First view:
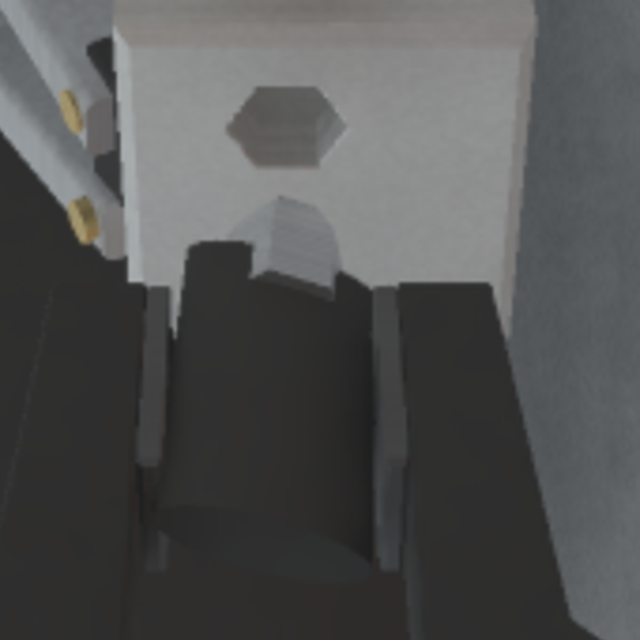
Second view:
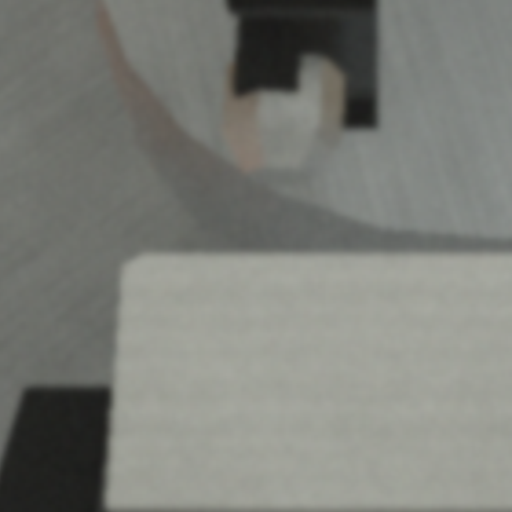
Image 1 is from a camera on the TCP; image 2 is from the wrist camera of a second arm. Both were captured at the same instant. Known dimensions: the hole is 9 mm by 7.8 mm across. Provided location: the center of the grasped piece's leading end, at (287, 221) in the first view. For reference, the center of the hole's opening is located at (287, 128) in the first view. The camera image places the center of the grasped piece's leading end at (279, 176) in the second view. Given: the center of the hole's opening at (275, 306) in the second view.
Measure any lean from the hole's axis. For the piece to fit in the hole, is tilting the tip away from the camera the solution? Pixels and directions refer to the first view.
Yes
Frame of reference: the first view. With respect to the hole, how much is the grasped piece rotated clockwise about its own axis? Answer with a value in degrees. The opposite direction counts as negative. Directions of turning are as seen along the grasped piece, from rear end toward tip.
20
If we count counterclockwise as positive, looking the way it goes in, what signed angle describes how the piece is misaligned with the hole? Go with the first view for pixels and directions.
-20°
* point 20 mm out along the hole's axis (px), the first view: (291, 339)
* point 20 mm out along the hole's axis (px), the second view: (282, 42)
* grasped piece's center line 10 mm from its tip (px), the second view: (287, 45)
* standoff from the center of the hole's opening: 0.009 m
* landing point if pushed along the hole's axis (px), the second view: (275, 305)
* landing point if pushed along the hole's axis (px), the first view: (286, 128)
